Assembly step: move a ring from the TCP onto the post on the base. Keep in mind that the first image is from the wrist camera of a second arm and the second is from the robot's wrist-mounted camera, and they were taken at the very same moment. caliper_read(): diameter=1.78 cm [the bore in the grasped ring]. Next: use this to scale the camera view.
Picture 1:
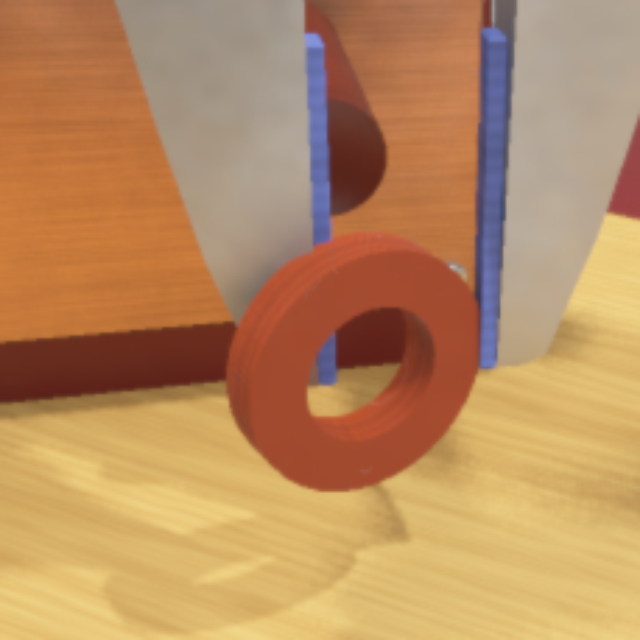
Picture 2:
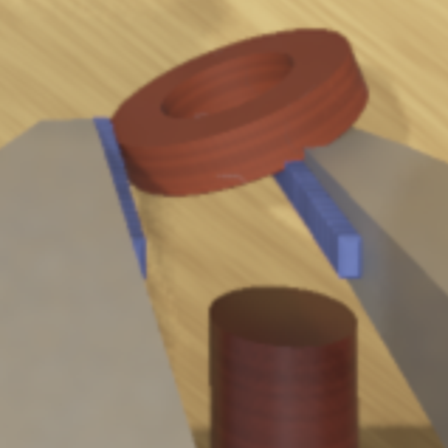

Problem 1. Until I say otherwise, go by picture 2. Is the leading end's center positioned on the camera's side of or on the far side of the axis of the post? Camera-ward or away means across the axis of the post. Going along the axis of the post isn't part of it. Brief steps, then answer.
Picture 2: leading end at (246, 131), post at (282, 314)
Picture 1: leading end at (346, 352), post at (323, 159)
Let g be the gap along the axis, d the offset away from picture 2's camera, and s the offset to the right in picture 2
s ≈ -3.9 mm
In picture 2 it looks 20.9 mm out along the axis: 0.92 g + 0.38 d + 0.01 s = 20.9
In picture 1 it looks 23.3 mm out along the axis: 0.4 g + 0.82 d - 0.4 s = 23.3
Solving: g = 14.8 mm, d = 19.3 mm
=> Far side

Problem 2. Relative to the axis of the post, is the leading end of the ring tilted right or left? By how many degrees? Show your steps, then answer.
Leading end at (246, 131)
10 mm back along its center line: (216, 58)
If it were straight, that would be at (245, 52)
The difference has a component of 28.7 px left
At about 8.09 px/mm, that's 28.7 / 8.09 = 3.5 mm
Its tail end leans asin(3.5 / 10) = 20° that way, so its leading end points right
=> Right, 20°

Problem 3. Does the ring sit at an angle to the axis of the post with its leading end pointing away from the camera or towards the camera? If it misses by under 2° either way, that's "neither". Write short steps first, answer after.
If it were straight, the ring would be seen about 75° from end-on
It's seen about 70° from end-on
Its tail end leans 75 - 70 = 5° towards the camera, so its leading end points away from the camera
=> Away
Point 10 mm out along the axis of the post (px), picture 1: (334, 191)
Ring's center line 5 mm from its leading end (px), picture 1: (366, 369)
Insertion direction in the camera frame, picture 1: [-0.28, -0.49, 0.82]
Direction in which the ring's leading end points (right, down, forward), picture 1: [-0.61, -0.40, 0.68]
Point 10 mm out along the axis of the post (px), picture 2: (281, 224)
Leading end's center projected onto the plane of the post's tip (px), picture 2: (247, 248)
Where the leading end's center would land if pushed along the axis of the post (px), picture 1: (330, 296)
